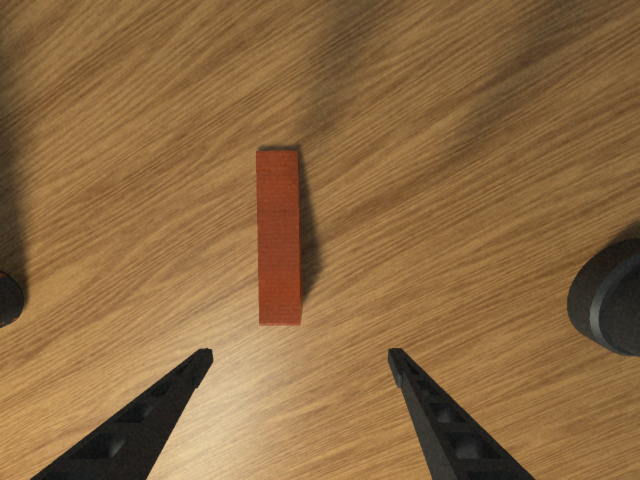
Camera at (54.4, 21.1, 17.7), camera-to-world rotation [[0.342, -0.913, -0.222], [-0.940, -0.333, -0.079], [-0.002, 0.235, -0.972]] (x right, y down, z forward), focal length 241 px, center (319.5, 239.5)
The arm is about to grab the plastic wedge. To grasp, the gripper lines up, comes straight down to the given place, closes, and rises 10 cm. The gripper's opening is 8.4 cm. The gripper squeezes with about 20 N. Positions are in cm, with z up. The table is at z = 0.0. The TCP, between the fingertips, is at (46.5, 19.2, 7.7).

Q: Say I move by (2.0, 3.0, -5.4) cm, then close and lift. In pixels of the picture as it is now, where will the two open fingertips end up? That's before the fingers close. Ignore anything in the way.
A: (212, 260) and (337, 260)

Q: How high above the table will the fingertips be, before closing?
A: 2.2 cm

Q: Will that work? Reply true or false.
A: false

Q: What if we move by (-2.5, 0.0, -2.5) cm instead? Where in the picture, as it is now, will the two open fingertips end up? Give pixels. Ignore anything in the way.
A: (220, 360) and (359, 359)

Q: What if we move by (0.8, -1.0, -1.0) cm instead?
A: (243, 335) and (406, 335)

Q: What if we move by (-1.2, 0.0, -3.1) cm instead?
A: (230, 335) and (366, 335)
